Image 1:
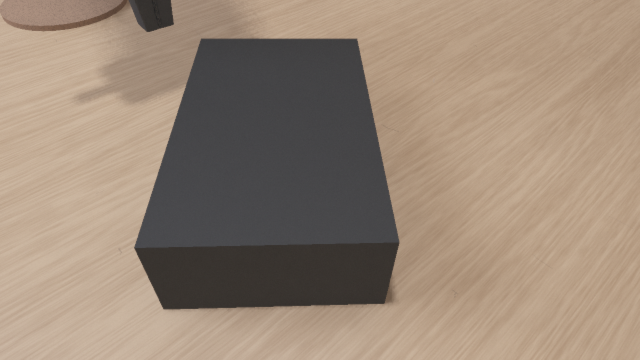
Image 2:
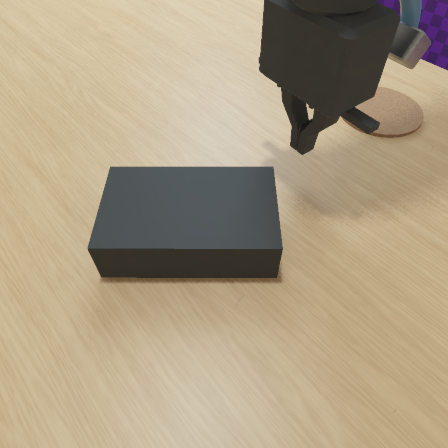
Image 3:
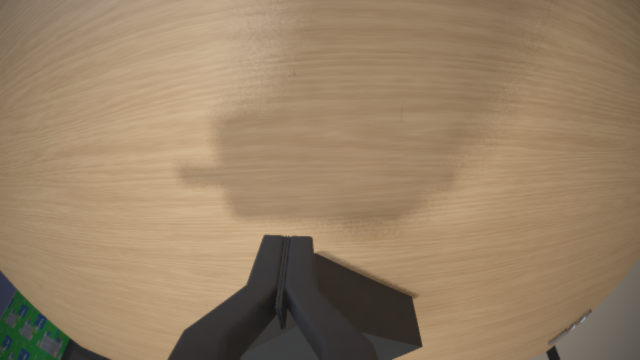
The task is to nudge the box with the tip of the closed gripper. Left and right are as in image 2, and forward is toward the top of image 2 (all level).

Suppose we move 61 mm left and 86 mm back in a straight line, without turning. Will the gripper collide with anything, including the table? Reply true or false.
true
